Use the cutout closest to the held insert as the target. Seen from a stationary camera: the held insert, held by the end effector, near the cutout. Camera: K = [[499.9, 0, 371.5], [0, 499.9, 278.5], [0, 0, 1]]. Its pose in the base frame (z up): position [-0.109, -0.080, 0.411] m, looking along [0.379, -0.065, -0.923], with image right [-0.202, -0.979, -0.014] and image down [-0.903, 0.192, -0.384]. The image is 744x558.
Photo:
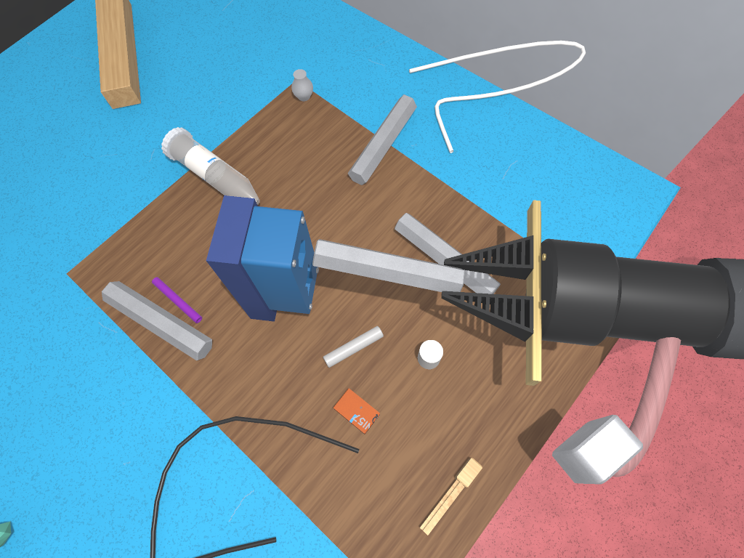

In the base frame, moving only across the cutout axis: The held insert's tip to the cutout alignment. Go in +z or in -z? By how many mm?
-z, 6.8 mm
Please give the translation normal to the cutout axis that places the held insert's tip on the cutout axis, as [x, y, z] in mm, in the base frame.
[0.2, -0.1, -6.8]
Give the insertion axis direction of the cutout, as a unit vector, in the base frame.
[0.32, 0.95, 0.00]
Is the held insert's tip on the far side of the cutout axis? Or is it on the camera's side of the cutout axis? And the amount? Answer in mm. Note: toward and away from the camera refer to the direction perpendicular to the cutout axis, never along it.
Hard to tell from this view: somewhere between 16.0 mm to the camera's side and 1.0 mm to the camera's side. I'd look again from closer, or from another side.
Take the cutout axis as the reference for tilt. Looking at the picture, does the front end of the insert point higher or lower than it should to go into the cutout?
higher
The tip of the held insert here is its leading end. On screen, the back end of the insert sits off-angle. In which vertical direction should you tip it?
Up
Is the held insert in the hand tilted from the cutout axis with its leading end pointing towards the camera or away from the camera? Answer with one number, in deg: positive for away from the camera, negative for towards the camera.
-7
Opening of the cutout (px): x=301, y=254
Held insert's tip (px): x=315, y=252
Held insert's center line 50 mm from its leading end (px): x=385, y=266
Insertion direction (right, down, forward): [-0.99, -0.11, 0.06]
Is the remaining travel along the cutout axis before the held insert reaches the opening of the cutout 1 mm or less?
No
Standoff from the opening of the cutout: 10.3 mm
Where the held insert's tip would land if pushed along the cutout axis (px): x=300, y=250
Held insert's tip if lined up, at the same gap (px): x=316, y=256
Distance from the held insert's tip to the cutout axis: 6.8 mm
